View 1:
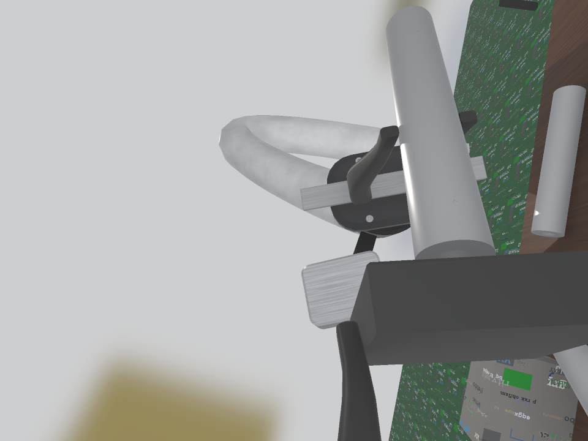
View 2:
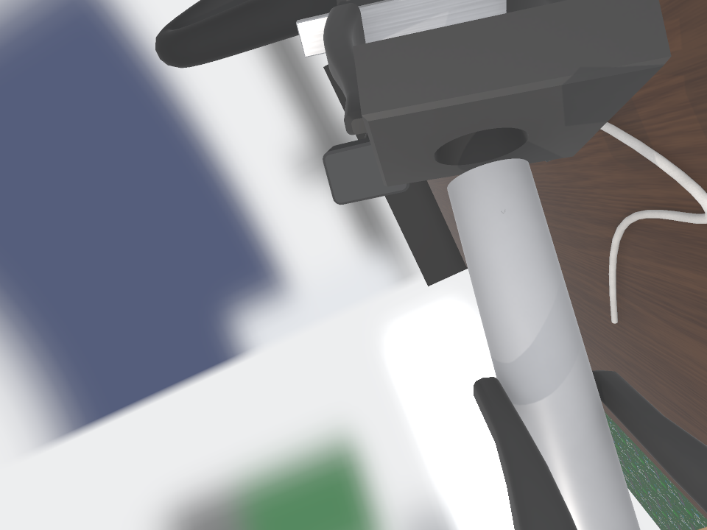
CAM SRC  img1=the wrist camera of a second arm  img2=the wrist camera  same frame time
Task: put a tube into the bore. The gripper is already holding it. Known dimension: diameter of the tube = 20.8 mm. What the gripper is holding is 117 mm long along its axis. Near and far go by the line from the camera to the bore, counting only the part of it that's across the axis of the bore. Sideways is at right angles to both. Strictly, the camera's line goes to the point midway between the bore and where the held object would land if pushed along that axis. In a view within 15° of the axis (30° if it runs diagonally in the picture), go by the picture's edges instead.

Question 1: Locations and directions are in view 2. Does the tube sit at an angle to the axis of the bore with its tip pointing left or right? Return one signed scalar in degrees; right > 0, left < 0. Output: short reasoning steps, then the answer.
Tip at [486, 177]
50 mm back along its center line: [541, 372]
If it were straight, that would be at [518, 374]
The difference has a component of 23.3 px right
At about 4.45 px/mm, that's 23.3 / 4.45 = 5.2 mm
Its rear end leans asin(5.2 / 50) = 6° that way, so its tip points left
=> -6

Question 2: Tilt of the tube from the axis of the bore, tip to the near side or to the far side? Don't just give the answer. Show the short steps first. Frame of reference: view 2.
Tip at [486, 177]
50 mm back along its center line: [541, 372]
If it were straight, that would be at [518, 374]
The difference has a component of 1.6 px to the near side
At about 0.74 px/mm, that's 1.6 / 0.74 = 2.2 mm
Its rear end leans asin(2.2 / 50) = 3° that way, so its tip points to the far side
=> far side

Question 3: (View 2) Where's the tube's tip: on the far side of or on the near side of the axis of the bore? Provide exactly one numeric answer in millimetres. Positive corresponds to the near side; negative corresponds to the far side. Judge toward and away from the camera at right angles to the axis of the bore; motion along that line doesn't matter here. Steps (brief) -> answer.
View 2: tip at [486, 177], bore at [479, 148]
View 1: tip at [453, 258], bore at [454, 286]
Let g be the gap along the axis, d the offset away from view 2's camera, and s the offset to the right in view 2
s ≈ 0.6 mm
In view 2 it looks 7.7 mm out along the axis: 0.94 g + 0.33 d = 7.7
In view 1 it looks 1.7 mm across the axis (right is positive): 0.54 d + 0.84 s = 1.7
Solving: g = 7.4 mm, d = 2.2 mm
=> -2.2
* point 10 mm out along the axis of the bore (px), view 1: [445, 252]
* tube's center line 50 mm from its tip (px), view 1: [429, 132]
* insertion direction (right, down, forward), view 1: [0.03, 0.87, -0.49]
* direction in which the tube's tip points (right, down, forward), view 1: [-0.07, 0.84, -0.54]
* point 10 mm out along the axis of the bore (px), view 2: [485, 186]
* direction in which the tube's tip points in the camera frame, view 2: [-0.20, -0.96, 0.19]
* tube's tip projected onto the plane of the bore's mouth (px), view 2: [482, 150]
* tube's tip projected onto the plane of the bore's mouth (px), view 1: [460, 283]
